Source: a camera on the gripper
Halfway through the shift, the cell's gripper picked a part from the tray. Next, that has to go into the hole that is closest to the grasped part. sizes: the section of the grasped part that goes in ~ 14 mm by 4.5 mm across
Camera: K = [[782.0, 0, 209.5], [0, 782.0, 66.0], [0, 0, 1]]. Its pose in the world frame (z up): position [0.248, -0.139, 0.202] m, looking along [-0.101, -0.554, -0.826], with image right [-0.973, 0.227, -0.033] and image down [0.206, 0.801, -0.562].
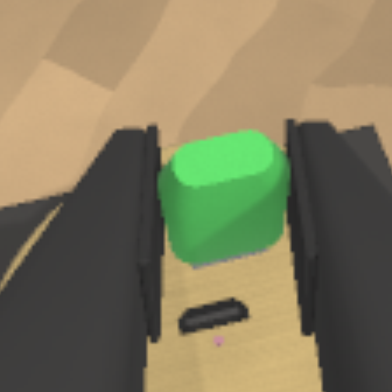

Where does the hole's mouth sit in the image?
[212, 315]

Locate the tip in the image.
[227, 249]

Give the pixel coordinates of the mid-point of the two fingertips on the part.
[223, 161]

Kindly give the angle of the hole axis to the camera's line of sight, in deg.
17 degrees

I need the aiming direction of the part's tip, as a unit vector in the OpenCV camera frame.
[0.03, 0.56, 0.83]

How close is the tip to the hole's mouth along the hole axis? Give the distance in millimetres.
24 mm

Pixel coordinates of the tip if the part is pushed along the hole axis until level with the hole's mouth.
[228, 291]

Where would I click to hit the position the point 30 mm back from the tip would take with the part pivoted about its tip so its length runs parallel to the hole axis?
[224, 177]

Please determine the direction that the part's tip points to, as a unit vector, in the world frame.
[0.00, 0.00, -1.00]

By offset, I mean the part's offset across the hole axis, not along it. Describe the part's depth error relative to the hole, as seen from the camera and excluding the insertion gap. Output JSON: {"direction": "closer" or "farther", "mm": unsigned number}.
{"direction": "farther", "mm": 5}

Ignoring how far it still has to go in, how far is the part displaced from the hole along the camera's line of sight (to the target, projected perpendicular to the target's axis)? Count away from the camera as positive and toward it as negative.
+5 mm

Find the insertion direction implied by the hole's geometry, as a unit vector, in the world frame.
[0.00, 0.00, -1.00]

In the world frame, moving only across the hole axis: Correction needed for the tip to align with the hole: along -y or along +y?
+y

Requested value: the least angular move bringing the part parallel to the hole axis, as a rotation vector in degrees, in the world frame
[0, 0, 0]

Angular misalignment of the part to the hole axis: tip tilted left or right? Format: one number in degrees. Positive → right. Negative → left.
0

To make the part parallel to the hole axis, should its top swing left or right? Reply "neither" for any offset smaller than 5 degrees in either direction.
neither

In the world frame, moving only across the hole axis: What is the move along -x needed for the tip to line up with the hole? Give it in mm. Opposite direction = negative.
-4
